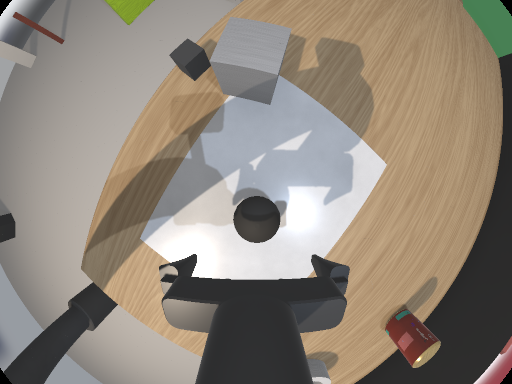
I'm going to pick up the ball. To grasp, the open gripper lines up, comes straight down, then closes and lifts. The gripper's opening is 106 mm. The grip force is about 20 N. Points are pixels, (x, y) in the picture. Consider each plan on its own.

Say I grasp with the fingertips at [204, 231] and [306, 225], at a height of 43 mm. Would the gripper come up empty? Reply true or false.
true

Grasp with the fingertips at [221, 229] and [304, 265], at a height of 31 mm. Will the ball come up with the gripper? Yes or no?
No
